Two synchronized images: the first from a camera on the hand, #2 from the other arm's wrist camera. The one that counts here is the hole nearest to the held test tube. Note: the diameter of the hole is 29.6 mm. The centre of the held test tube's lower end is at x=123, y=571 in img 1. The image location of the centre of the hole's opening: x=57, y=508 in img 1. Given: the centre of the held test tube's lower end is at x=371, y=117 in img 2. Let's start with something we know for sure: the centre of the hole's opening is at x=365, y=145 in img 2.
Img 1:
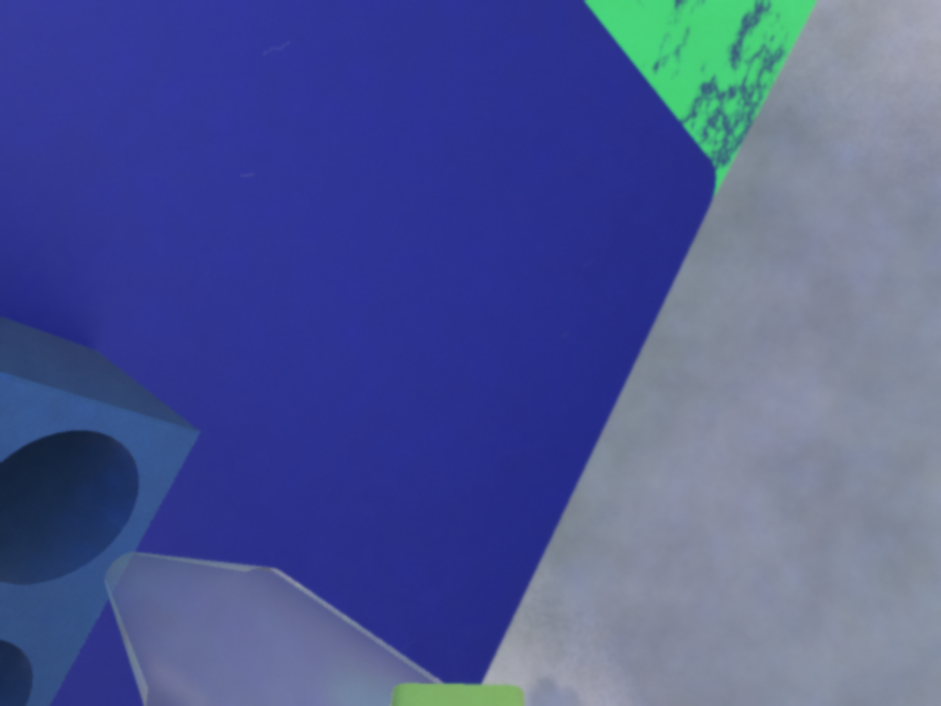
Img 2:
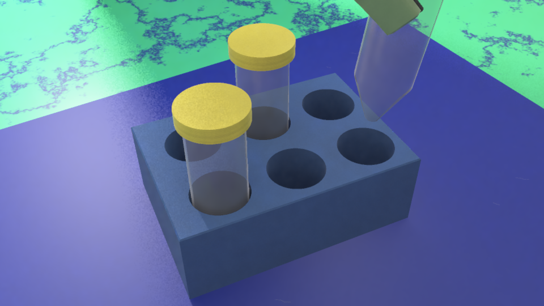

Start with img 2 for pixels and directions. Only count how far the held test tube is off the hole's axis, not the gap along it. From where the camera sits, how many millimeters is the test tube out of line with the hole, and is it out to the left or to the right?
1 mm, to the right

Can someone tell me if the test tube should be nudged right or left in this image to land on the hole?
It should be nudged left.

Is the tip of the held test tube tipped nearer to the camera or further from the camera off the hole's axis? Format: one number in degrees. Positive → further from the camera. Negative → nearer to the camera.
+4.3

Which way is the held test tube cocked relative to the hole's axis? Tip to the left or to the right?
left

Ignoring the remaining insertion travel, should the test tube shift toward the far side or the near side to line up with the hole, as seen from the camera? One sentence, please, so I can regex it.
It should shift toward the far side.
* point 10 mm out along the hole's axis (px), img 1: x=84, y=536
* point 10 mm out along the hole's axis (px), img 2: x=367, y=130
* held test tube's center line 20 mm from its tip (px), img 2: x=381, y=85
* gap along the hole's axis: 20 mm
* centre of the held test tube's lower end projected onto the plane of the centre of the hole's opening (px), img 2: x=367, y=148
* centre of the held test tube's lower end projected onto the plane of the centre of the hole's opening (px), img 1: x=67, y=511

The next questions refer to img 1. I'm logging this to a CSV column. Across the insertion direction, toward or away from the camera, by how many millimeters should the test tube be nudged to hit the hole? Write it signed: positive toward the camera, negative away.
2

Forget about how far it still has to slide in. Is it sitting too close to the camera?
No

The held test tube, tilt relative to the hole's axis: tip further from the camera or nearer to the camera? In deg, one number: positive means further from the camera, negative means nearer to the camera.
-5.2
